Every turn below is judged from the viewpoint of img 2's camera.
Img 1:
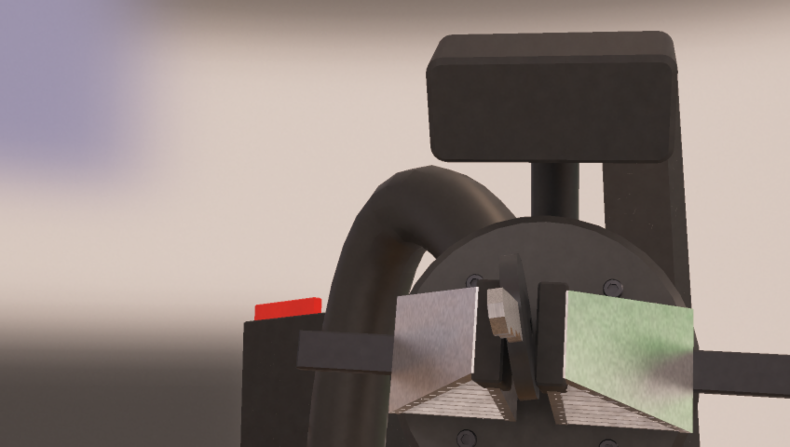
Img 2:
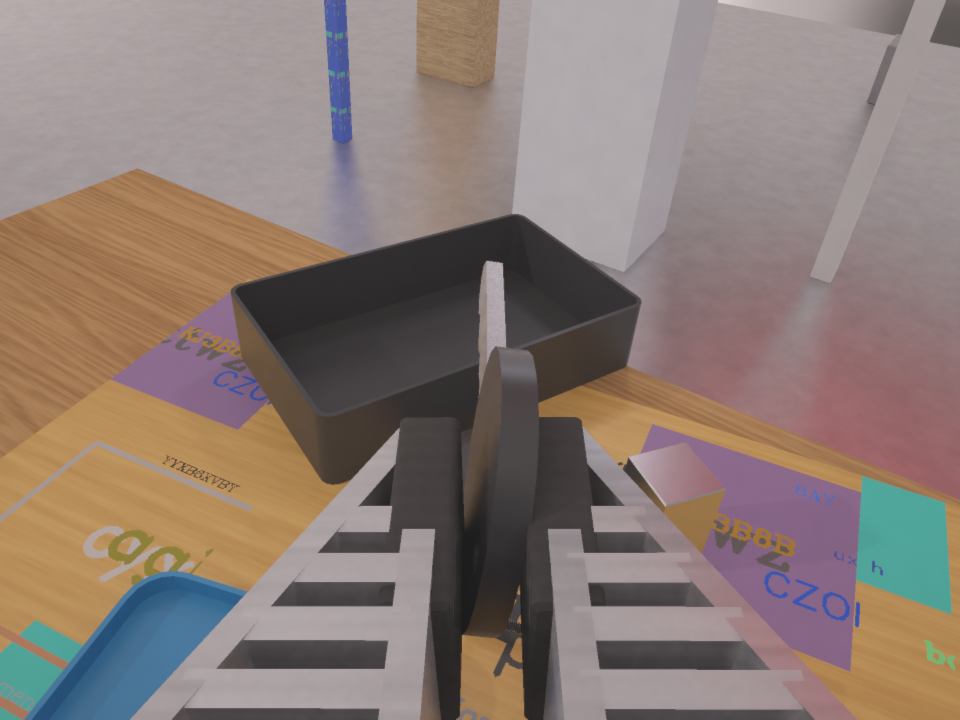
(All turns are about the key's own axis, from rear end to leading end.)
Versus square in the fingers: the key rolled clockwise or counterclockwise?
Clockwise

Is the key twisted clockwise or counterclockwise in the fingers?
Clockwise

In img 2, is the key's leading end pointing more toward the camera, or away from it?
Away

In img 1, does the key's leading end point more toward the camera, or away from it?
Toward
